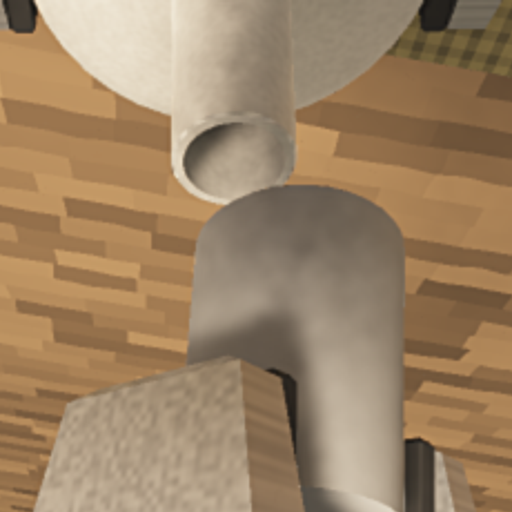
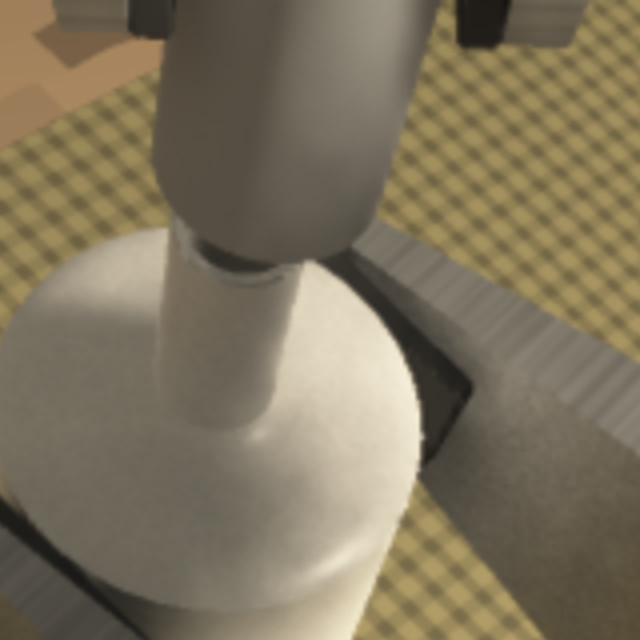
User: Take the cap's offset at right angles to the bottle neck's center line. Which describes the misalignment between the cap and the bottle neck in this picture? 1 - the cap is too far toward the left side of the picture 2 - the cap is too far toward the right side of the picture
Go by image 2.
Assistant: 2
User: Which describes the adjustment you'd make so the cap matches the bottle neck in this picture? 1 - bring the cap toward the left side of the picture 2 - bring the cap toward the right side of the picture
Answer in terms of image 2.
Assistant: 1
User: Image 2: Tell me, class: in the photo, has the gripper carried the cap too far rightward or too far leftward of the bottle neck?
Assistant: It has carried it too far rightward.
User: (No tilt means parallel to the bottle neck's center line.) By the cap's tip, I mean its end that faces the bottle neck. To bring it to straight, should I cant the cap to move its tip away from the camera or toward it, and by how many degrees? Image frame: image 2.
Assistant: Tip away from the camera, 4°
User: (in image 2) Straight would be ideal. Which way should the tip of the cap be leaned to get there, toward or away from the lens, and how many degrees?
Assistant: Away from the lens, 4°
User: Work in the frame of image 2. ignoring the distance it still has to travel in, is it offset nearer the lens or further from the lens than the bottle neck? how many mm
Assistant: nearer the lens, 6.2 mm
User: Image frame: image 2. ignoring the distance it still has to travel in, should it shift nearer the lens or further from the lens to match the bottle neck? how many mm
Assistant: further from the lens, 6.2 mm
